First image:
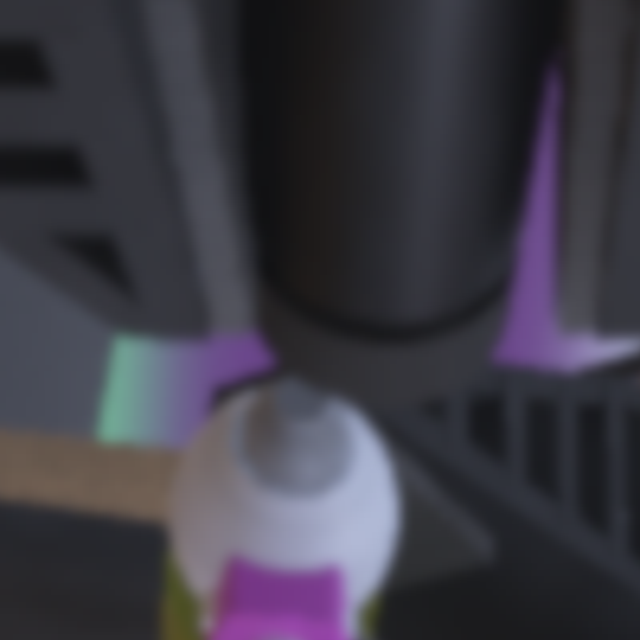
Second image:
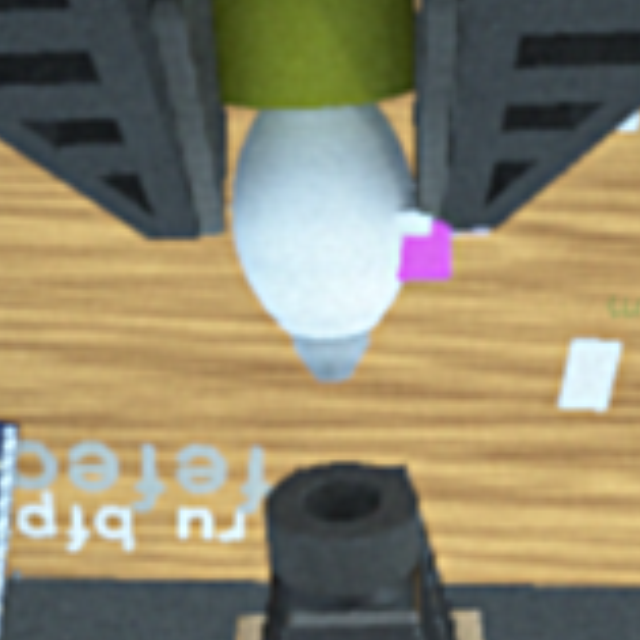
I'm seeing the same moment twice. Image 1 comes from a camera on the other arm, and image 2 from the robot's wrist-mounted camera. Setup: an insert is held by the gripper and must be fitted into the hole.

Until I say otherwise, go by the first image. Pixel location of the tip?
(301, 399)
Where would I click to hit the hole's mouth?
(378, 299)
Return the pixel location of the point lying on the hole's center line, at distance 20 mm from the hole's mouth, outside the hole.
(364, 492)
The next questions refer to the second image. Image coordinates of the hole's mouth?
(341, 498)
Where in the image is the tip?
(332, 375)
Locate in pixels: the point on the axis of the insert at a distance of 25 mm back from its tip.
(316, 73)
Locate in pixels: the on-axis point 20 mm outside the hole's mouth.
(333, 292)
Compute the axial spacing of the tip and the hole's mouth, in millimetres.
10.5 mm
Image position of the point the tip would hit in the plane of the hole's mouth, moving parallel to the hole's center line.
(337, 475)
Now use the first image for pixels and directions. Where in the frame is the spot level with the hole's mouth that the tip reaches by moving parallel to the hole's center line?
(302, 288)
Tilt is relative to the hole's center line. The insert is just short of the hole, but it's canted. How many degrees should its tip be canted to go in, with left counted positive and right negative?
+5°
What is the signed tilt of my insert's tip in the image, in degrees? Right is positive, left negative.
5°
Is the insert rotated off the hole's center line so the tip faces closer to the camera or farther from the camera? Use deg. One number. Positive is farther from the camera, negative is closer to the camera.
-1
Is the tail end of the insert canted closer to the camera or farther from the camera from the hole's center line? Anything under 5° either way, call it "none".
none
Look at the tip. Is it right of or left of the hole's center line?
Left
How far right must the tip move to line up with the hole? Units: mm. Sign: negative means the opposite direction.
4.3
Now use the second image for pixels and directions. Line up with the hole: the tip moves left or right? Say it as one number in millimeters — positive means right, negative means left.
0.3
